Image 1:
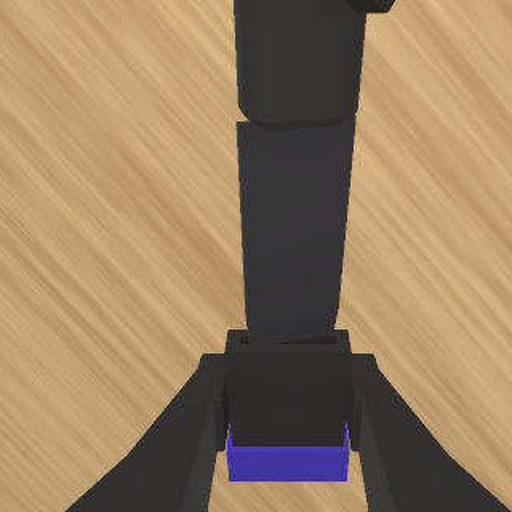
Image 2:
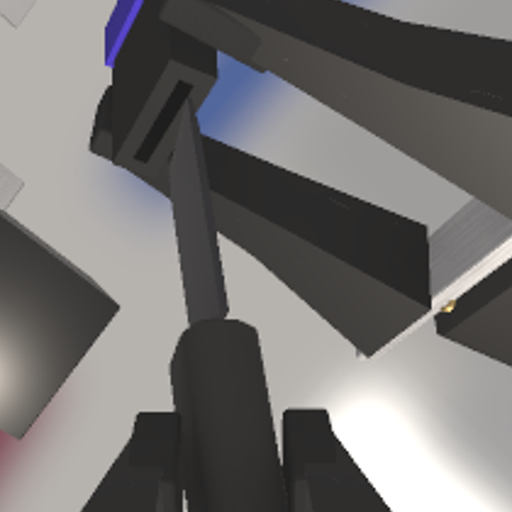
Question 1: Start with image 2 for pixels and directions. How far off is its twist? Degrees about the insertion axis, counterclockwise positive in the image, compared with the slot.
+15
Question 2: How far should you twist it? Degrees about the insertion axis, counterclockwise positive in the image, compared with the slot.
-15
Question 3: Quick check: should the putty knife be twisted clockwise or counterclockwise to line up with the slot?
clockwise
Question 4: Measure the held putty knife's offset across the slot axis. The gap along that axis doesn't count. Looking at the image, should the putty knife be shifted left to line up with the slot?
Yes
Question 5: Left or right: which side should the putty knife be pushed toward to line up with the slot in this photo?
left
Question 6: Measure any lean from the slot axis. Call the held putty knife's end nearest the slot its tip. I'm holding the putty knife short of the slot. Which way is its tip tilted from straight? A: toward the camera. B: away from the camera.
A
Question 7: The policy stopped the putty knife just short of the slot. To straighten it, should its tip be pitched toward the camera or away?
Its tip should be pitched away from the camera.
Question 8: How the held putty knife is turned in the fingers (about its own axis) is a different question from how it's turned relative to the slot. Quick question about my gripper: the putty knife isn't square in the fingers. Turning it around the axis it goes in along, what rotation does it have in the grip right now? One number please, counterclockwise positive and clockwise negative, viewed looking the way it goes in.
-15°
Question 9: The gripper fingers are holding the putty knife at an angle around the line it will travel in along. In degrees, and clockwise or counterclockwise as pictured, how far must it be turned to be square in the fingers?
15 degrees, counterclockwise
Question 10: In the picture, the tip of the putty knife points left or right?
left
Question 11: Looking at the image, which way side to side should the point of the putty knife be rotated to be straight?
Right
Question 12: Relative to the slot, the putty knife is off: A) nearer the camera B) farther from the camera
B
